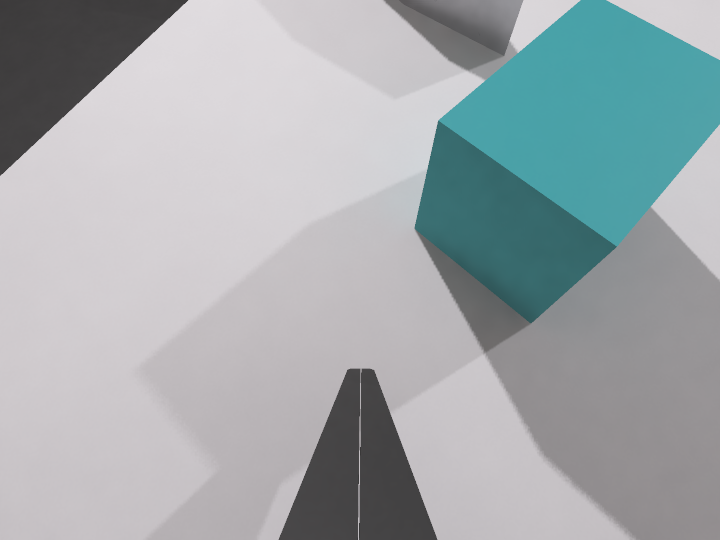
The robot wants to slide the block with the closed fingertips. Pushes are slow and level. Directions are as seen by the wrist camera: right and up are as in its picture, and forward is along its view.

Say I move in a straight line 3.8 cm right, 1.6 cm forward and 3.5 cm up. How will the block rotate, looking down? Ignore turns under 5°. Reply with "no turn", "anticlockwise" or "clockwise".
no turn

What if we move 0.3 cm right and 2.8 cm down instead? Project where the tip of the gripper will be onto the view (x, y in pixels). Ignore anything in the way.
(371, 494)

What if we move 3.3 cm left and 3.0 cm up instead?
(219, 246)
